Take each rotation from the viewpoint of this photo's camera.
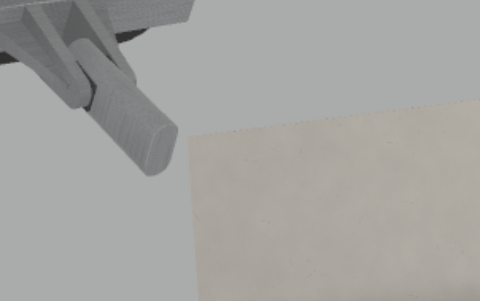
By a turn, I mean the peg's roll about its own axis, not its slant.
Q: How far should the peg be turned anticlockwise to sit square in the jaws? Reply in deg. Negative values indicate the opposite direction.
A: 0
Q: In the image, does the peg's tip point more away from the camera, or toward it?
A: Toward
